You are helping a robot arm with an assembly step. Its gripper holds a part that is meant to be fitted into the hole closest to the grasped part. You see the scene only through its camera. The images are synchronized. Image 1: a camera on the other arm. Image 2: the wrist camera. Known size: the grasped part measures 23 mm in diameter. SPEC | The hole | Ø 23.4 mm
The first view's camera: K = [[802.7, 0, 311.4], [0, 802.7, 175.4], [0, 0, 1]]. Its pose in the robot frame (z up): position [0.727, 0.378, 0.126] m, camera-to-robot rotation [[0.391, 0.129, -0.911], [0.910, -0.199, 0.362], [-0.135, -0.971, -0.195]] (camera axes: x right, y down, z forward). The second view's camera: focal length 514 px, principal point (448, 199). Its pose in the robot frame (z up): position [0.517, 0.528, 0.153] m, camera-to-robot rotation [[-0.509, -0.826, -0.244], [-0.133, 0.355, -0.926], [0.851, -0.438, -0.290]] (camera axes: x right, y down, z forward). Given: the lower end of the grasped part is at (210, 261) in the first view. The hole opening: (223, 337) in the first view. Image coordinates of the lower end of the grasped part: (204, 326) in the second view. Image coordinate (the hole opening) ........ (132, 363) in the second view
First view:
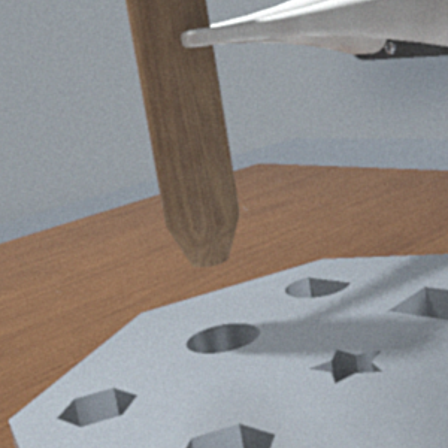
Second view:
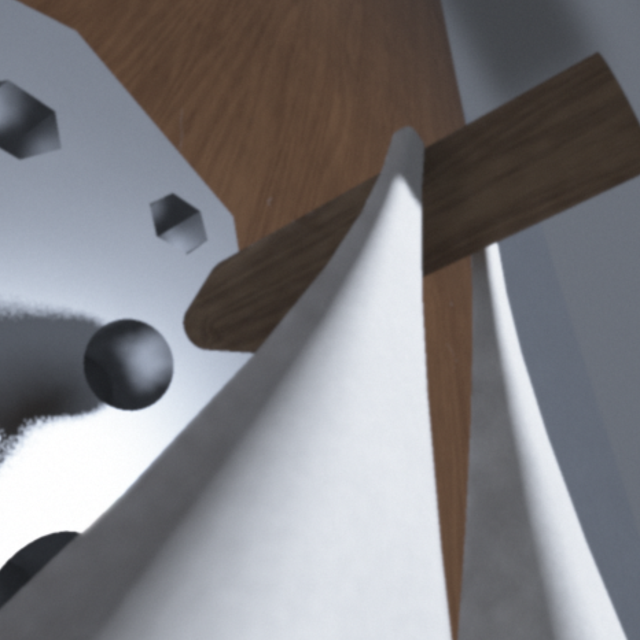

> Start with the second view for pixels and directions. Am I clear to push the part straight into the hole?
Yes. It's lined up and straight, so guide it straight in.
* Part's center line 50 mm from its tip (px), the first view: (183, 101)
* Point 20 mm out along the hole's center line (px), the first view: (213, 277)
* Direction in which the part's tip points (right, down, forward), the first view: [0.14, 0.97, 0.19]
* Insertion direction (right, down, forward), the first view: [0.14, 0.97, 0.20]
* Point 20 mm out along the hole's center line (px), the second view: (188, 334)
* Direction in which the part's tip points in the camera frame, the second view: [-0.85, 0.44, 0.29]
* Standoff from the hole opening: 25.4 mm
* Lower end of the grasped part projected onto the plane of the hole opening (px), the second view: (132, 363)
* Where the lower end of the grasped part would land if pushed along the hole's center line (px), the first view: (222, 337)
